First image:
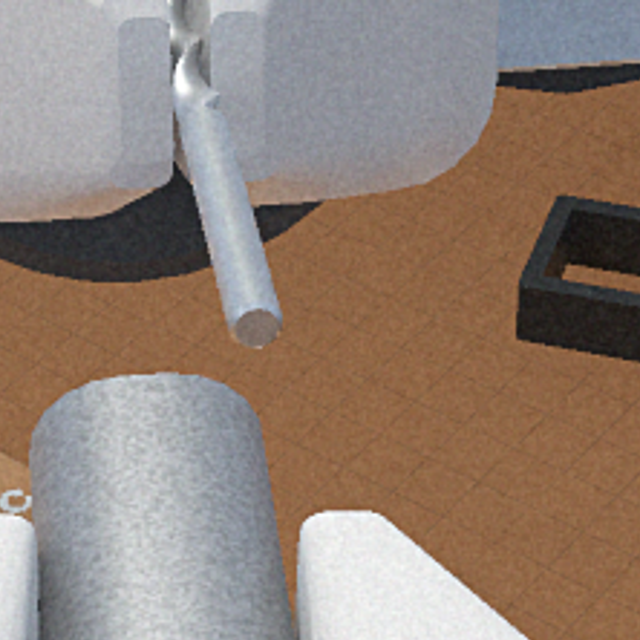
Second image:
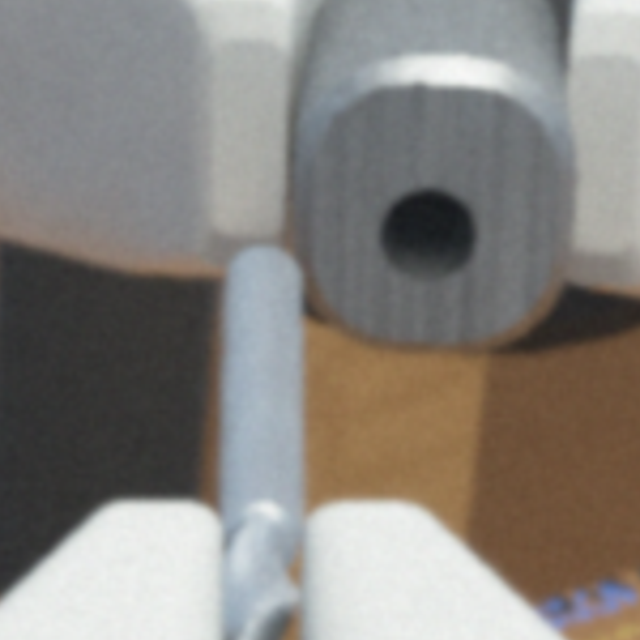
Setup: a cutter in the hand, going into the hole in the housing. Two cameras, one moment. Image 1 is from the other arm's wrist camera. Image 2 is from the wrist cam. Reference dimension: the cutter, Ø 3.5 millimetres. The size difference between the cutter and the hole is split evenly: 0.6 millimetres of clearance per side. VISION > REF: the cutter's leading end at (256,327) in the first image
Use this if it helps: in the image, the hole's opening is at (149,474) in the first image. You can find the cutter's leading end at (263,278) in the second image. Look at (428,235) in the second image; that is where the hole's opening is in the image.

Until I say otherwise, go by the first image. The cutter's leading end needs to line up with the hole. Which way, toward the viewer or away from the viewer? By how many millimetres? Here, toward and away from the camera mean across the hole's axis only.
Away, 0.5 mm
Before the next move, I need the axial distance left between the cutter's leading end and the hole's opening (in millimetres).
11.6 mm
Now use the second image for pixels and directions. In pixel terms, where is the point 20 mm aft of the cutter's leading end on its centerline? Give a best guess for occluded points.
(261,476)
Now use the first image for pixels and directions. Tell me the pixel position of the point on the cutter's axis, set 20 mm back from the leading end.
(215,170)
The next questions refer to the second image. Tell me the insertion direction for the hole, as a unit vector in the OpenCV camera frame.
[0.07, -0.44, 0.90]
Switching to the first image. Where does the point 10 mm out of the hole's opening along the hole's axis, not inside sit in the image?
(137,367)
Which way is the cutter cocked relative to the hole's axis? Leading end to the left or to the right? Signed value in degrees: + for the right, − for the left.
3
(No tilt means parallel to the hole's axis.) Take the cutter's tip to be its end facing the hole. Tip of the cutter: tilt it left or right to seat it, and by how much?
Left by 3°
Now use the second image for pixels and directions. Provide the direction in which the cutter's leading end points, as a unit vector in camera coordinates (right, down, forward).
[0.03, -0.53, 0.85]
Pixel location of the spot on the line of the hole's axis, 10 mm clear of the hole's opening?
(428,299)
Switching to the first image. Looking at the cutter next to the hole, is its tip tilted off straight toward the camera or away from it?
Its tip is tilted off toward the camera.
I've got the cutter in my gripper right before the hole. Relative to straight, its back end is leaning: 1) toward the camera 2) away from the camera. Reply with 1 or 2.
2
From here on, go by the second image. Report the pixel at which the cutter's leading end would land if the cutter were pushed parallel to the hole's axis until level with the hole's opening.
(272,205)
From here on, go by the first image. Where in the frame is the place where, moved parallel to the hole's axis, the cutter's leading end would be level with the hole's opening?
(276,450)
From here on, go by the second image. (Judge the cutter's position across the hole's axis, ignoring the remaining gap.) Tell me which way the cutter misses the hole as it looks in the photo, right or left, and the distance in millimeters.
Left, 7.7 millimeters
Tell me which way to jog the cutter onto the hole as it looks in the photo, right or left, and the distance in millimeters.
Right, 7.7 millimeters
